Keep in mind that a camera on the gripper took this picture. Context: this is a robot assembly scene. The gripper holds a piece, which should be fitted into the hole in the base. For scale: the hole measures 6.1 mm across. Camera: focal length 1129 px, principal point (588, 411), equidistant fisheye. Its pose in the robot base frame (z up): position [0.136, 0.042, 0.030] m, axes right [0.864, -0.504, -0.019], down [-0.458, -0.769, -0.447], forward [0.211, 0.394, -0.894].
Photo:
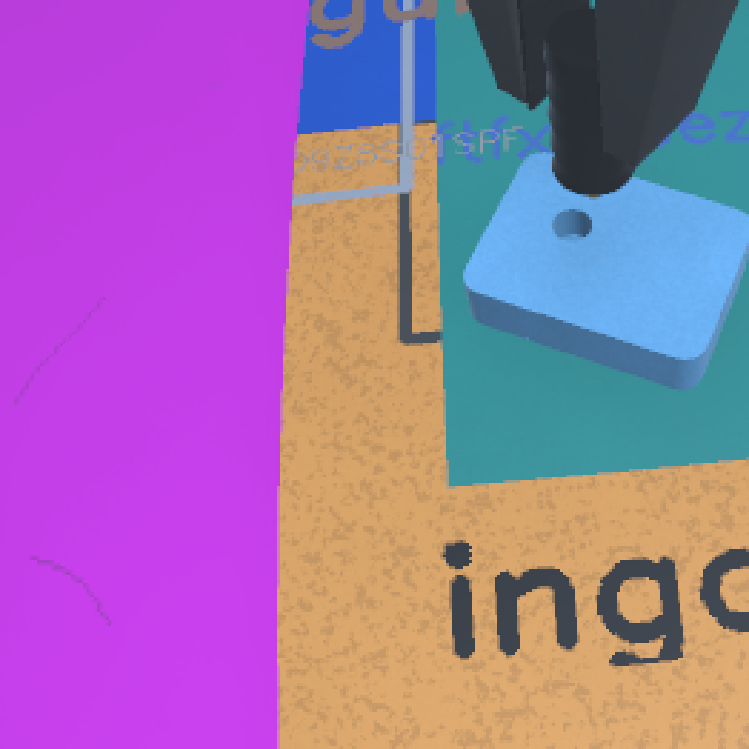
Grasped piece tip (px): (593, 192)
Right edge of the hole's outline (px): (592, 224)
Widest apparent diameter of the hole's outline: 40 px
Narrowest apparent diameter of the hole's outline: 32 px
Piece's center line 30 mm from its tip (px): (590, 48)
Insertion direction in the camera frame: [0.02, 0.45, 0.89]
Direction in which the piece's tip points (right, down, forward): [0.02, 0.45, 0.89]
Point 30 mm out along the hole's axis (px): (564, 91)
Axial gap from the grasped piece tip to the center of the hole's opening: 8.3 mm
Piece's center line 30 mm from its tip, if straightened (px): (590, 48)
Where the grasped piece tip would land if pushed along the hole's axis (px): (594, 225)

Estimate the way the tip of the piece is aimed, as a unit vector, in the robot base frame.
[0.00, 0.00, -1.00]

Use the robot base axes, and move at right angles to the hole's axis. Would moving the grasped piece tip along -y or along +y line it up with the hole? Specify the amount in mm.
+y, 1.9 mm

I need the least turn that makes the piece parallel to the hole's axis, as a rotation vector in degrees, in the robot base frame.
[0, 0, 0]

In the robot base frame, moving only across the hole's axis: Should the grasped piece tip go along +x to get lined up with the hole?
No

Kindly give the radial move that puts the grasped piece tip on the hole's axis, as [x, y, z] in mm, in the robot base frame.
[-2.9, 1.9, 0.0]

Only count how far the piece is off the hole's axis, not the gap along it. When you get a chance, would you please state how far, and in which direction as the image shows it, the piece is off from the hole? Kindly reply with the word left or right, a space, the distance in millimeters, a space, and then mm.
right 3.5 mm
